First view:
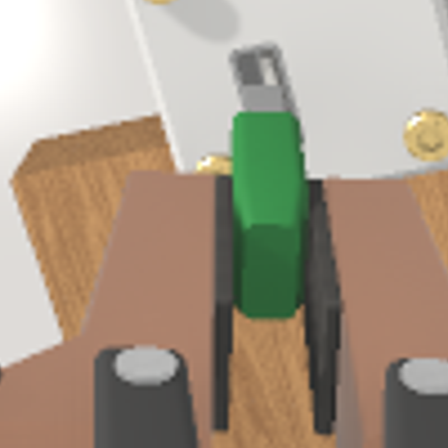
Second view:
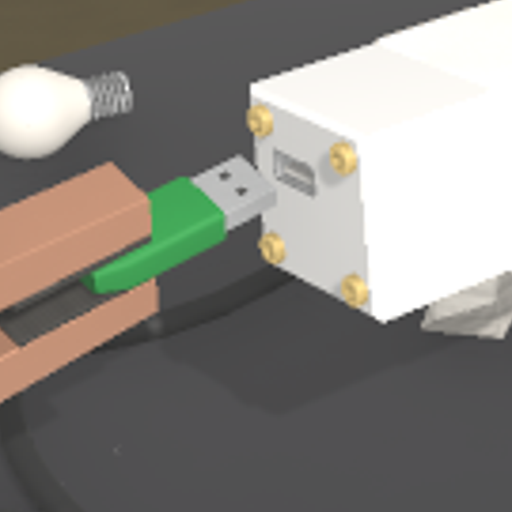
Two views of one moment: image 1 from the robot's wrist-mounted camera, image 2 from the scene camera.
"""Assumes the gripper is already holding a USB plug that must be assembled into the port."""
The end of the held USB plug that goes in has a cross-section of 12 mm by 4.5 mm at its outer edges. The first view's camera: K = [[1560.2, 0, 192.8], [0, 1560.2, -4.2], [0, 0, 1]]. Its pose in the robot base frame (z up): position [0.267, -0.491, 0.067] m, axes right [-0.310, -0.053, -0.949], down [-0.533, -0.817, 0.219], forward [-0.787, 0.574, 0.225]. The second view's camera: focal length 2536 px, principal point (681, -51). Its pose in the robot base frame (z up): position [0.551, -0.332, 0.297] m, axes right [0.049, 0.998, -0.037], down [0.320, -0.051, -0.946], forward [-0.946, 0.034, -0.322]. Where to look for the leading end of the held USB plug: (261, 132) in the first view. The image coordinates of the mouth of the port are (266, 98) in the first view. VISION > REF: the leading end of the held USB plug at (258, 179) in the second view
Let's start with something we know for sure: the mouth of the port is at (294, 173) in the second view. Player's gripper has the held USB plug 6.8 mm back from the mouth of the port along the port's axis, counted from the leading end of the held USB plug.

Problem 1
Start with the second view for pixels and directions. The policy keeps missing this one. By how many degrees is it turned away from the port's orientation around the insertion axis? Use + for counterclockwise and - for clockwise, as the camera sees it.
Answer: -18°

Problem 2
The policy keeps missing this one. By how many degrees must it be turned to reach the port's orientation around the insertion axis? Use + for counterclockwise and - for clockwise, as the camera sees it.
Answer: 18°

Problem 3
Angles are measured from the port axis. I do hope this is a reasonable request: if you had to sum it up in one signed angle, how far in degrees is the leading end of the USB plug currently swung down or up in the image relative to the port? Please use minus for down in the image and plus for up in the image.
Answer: +7°

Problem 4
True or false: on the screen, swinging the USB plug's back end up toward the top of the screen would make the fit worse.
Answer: False

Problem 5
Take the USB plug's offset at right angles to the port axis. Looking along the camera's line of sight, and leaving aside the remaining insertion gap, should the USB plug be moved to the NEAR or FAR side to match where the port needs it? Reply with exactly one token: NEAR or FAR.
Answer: NEAR

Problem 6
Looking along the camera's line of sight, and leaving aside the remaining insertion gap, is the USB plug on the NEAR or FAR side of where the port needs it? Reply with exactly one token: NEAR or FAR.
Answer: FAR

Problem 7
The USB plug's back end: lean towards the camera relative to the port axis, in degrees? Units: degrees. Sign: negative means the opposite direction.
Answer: -4
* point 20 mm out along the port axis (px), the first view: (246, 160)
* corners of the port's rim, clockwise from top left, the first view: (233, 55), (273, 47), (299, 140), (260, 148)
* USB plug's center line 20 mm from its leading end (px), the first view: (265, 196)
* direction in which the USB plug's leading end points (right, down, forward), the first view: [0.02, -0.26, 0.97]
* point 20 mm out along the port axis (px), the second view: (204, 205)
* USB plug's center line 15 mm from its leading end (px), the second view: (191, 213)
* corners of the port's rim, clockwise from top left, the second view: (274, 152), (312, 169), (314, 194), (276, 176)
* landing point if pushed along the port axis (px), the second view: (288, 168)
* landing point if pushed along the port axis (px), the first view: (267, 112)

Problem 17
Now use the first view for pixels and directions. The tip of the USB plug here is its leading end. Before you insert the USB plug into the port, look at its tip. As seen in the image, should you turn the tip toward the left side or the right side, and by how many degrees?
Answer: The right side, 7 degrees
